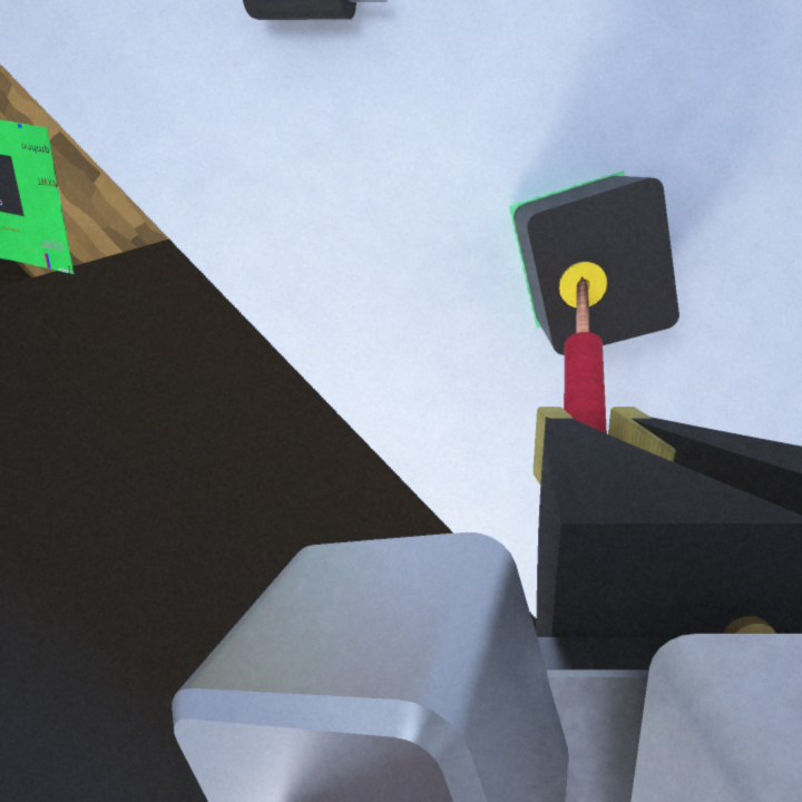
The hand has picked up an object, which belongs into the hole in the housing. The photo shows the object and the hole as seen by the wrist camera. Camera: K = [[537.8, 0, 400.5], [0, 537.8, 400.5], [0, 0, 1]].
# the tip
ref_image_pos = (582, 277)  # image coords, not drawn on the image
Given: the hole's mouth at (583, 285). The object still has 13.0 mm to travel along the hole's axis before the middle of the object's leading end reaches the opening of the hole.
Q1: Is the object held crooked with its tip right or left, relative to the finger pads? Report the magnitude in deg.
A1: Right, 11°

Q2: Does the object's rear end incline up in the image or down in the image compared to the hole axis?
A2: Down

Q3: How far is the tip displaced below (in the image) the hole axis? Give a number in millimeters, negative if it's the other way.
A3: -6

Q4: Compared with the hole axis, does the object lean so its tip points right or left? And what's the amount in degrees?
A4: Right, 7°

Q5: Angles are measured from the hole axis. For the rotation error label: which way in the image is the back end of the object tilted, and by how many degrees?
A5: Left, 7°

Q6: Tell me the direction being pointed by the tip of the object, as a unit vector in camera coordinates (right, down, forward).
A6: [0.19, -0.77, 0.60]

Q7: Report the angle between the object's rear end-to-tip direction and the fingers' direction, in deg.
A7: 39°

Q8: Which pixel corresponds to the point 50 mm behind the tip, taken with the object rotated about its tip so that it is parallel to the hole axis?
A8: (620, 309)

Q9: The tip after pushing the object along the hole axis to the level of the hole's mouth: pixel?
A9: (574, 271)

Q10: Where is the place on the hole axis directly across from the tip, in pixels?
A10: (591, 292)
